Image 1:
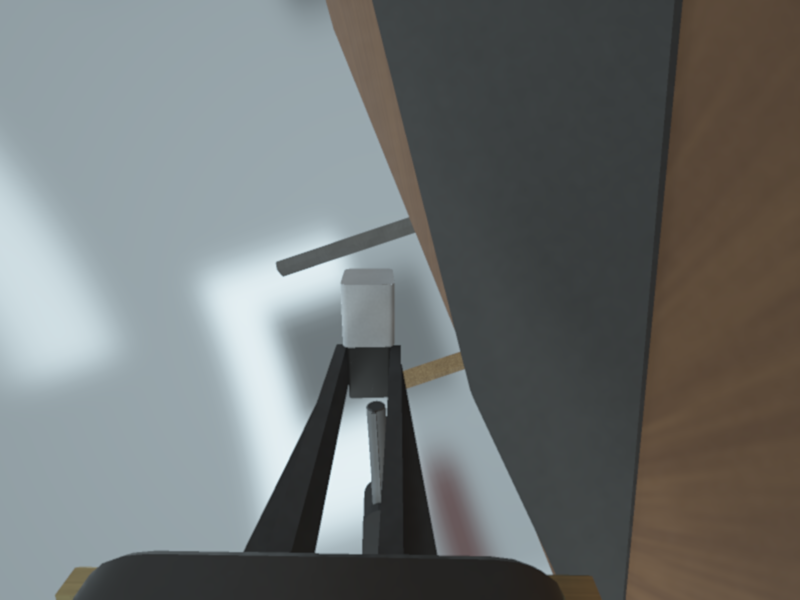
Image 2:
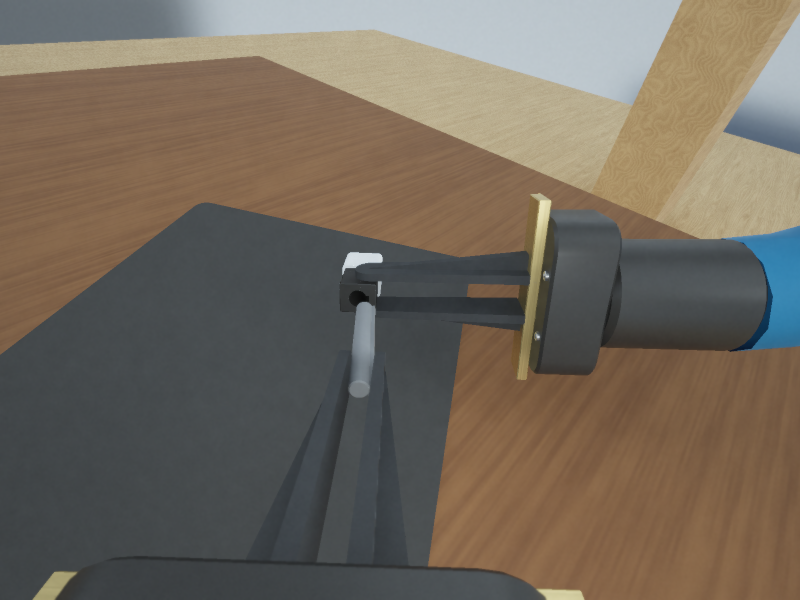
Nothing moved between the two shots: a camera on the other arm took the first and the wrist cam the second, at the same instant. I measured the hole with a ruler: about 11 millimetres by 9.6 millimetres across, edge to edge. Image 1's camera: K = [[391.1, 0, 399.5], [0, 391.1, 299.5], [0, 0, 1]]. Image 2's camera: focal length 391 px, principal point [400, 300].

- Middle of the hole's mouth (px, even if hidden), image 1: [370, 385]
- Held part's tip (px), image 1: [375, 405]
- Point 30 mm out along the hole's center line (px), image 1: [371, 441]
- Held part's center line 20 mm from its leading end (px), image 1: [378, 444]
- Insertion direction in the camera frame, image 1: [0.01, -0.94, -0.34]
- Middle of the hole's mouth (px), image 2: [357, 298]
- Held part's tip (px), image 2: [364, 308]
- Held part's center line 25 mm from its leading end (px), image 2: [362, 333]
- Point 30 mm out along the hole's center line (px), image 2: [351, 324]
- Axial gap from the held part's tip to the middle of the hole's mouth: 7.2 mm
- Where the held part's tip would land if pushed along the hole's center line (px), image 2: [365, 302]
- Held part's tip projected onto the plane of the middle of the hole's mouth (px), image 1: [375, 390]

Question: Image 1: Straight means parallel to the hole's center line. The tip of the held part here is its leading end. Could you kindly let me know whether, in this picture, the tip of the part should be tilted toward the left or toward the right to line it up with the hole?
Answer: The tip should be tilted toward the right.

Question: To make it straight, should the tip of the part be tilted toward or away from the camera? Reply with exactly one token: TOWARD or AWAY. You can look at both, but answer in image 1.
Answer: TOWARD

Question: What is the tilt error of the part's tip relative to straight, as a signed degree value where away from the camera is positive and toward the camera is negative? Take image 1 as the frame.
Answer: +3°

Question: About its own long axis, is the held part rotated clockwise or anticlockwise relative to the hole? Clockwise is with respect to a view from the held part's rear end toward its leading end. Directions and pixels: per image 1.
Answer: Anticlockwise

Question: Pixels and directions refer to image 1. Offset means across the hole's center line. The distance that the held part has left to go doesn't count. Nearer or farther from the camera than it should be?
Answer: nearer

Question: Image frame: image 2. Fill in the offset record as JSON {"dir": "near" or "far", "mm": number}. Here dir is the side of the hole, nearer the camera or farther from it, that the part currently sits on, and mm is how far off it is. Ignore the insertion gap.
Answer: {"dir": "far", "mm": 1.5}

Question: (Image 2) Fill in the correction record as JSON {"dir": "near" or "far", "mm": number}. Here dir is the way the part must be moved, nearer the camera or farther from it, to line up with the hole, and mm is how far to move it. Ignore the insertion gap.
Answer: {"dir": "near", "mm": 1.5}
